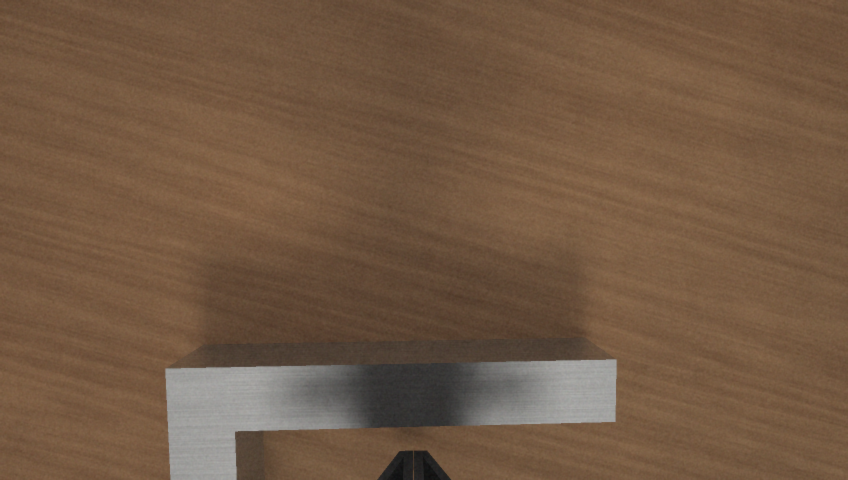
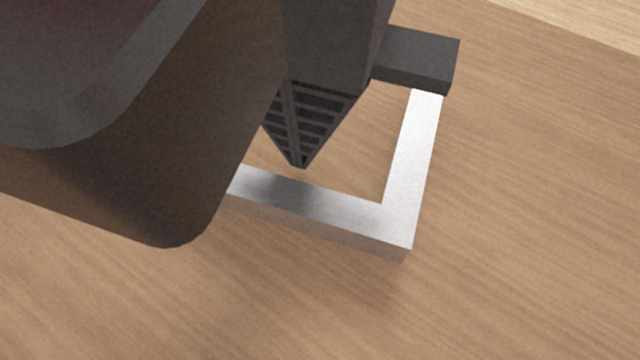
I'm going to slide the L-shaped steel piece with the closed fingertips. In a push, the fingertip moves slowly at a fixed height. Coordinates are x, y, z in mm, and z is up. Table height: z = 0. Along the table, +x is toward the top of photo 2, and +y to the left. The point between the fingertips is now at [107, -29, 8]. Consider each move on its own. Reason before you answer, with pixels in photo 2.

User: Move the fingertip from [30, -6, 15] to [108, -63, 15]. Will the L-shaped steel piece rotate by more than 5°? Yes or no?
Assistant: Center of mass: [346, 178]
Path: [237, 312] to [369, 151]
Looking along the push, its line passes 2 mm right of the center of mass.
That leaves almost no lever to turn it.
Answer: No

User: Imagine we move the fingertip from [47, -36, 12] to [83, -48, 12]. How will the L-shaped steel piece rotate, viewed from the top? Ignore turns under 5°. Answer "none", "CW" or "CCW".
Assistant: Center of mass: [346, 178]
Path: [314, 272] to [339, 197]
The line of the push goes through the center of mass.
That leaves almost no lever to turn it.
Answer: none

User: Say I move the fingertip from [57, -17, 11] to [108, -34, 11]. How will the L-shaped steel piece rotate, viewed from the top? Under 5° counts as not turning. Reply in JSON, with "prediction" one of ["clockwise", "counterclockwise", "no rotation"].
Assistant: Center of mass: [346, 178]
Path: [271, 249] to [311, 154]
Looking along the push, its line passes 21 mm left of the center of mass.
Pushing on the left turns it clockwise.
Answer: {"prediction": "clockwise"}

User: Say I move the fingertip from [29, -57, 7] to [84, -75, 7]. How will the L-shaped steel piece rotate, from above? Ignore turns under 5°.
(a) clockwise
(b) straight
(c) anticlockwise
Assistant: Center of mass: [346, 178]
Path: [364, 318] to [394, 199]
Looking along the push, its line passes 25 mm right of the center of mass.
Pushing on the right turns it counterclockwise.
Answer: c
